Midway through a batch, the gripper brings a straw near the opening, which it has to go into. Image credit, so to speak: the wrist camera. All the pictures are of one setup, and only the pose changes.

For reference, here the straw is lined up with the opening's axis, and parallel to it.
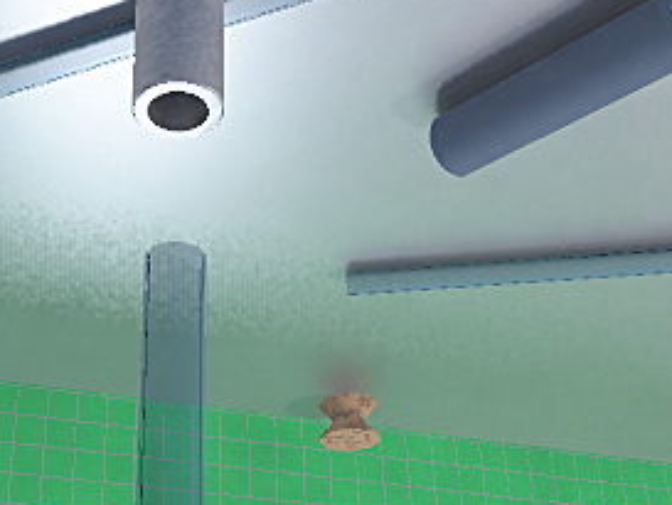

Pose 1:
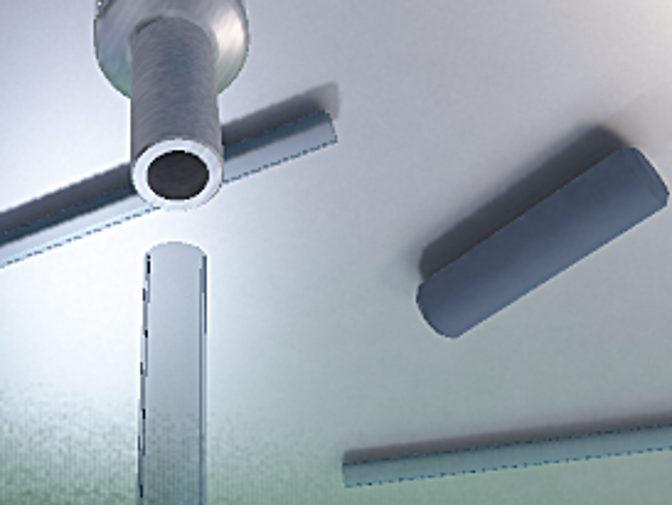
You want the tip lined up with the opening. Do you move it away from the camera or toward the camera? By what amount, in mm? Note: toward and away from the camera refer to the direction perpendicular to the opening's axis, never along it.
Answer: Toward, 2 mm
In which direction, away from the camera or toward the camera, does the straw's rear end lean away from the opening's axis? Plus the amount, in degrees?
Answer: Away, 16.3°
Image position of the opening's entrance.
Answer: (177, 176)

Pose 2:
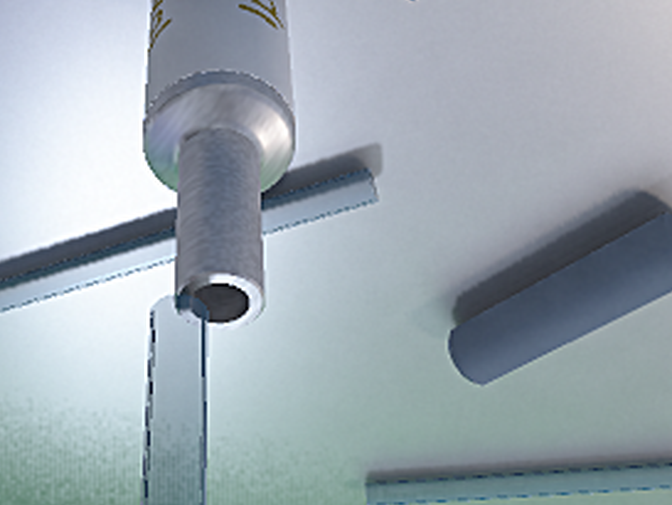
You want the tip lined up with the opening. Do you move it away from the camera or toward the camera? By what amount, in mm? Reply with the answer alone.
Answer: 0 mm
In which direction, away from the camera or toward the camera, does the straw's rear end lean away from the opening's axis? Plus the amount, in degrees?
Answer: 0.0°
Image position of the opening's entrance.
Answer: (219, 303)
